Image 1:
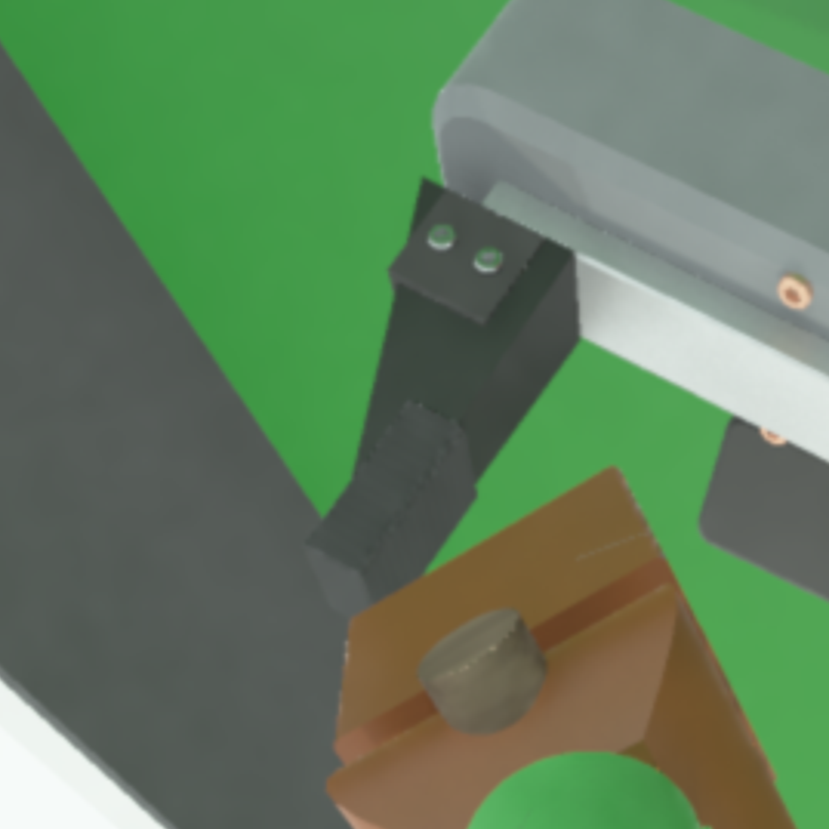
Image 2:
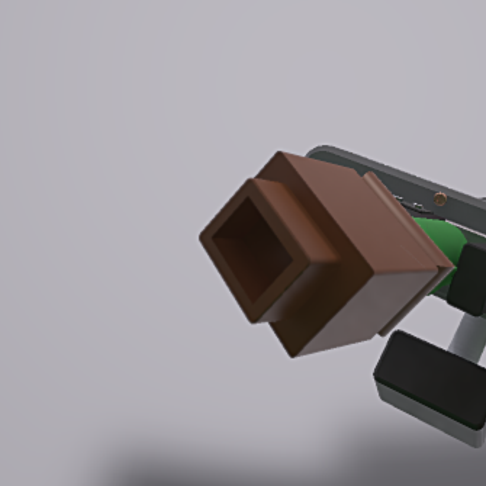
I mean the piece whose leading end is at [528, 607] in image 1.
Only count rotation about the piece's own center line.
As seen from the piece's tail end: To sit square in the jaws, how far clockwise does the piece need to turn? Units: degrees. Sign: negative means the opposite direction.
+26
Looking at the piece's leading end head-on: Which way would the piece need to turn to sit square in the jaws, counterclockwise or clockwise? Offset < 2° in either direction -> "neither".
counterclockwise
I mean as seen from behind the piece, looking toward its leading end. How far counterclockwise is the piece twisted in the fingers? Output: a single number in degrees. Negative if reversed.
+26
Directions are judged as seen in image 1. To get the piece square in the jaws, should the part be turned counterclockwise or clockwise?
clockwise
